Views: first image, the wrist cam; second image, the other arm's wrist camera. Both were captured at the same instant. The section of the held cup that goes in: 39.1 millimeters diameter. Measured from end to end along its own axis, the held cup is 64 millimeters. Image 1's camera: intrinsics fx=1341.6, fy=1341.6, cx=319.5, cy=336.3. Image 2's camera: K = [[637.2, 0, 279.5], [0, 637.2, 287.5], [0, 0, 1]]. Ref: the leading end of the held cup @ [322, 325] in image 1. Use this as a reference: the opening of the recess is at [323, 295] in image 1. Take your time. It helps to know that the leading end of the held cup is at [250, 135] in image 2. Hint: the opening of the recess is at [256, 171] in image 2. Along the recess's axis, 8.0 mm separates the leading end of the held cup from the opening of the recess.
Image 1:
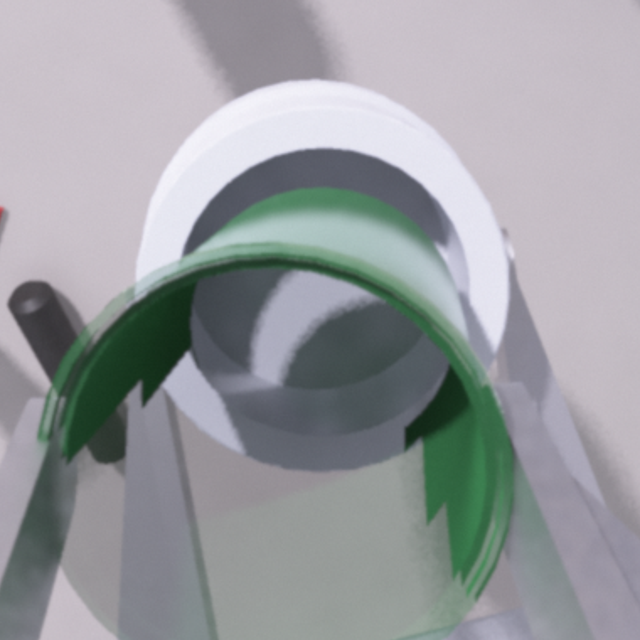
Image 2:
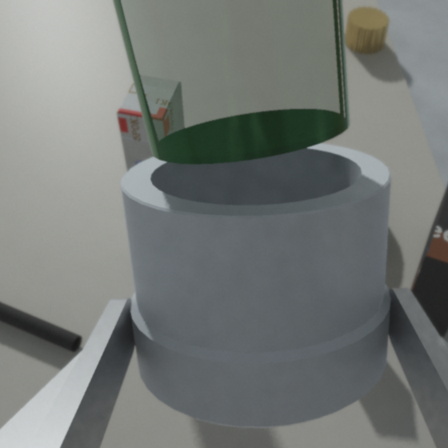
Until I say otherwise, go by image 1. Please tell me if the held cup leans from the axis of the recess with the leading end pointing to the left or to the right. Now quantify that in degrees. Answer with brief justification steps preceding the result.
Leading end at [322, 325]
50 mm back along its center line: [286, 436]
If it were straight, that would be at [342, 433]
The difference has a component of 55.6 px to the left
At about 9.55 px/mm, that's 55.6 / 9.55 = 5.8 mm
Its tail end leans asin(5.8 / 50) = 7° that way, so its leading end points to the right
=> 7° right

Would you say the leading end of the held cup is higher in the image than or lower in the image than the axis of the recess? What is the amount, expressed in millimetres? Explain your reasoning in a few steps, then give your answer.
Leading end at [322, 325], recess at [323, 295]
Gap along the axis ≈ 8.0 mm
Pushed straight in, it lands at [320, 313]
Its miss has a component of 18.1 px toward the bottom of the picture
Scale that way ≈ 6.68 px/mm
Offset = 18.1 / 6.68 = 2.7 mm
=> 2.7 mm lower
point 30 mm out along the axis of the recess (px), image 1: [333, 344]
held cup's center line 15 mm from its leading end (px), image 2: [238, 55]
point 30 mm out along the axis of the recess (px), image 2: [250, 12]
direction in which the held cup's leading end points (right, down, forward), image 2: [0.14, 0.89, 0.43]
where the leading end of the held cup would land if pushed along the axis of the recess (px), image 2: [252, 174]

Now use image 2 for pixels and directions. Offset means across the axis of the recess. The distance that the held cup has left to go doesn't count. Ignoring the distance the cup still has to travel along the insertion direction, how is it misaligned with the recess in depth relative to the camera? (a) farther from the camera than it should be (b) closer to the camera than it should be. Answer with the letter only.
b

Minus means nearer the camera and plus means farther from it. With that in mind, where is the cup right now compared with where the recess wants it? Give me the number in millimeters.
-2.6 mm

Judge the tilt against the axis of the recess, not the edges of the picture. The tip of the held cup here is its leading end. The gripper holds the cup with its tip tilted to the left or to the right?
The tip is tilted to the right.
